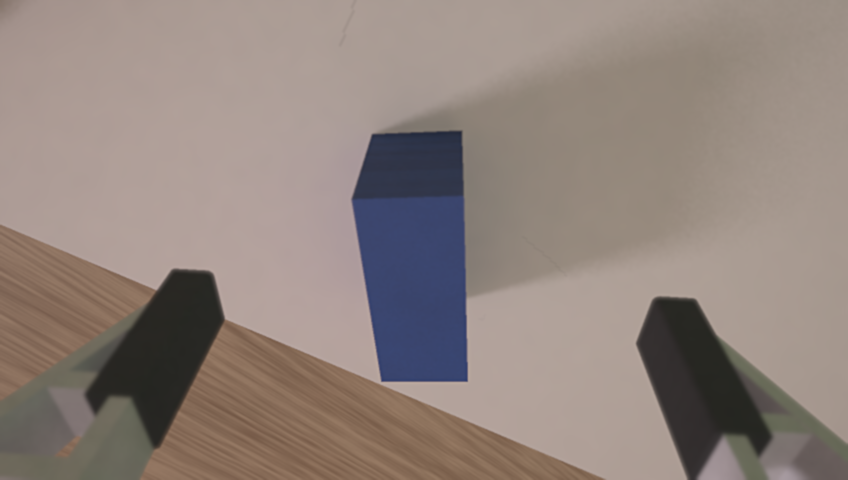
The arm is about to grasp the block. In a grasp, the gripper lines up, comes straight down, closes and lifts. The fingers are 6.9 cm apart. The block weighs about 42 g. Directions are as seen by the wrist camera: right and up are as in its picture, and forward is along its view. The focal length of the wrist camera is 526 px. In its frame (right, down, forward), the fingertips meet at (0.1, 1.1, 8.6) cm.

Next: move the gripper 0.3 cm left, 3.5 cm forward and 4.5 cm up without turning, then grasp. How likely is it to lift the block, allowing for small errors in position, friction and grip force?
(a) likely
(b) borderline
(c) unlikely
c

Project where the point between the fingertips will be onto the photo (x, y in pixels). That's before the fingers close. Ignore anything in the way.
(417, 94)

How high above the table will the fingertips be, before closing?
1.0 cm
